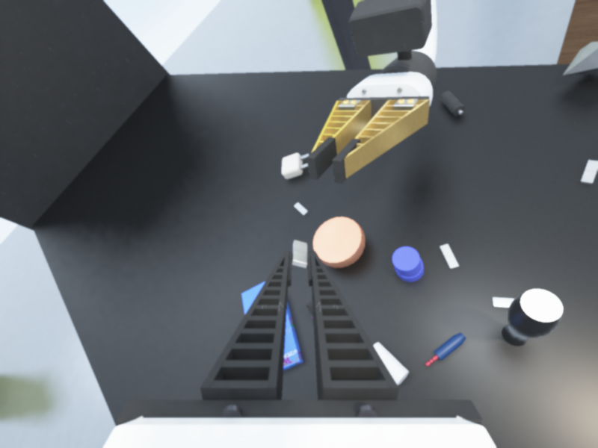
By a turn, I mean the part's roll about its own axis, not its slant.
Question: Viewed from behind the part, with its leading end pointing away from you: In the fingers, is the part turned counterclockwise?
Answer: No
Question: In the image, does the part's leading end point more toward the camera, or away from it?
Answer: Away
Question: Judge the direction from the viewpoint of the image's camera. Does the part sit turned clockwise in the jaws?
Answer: Yes
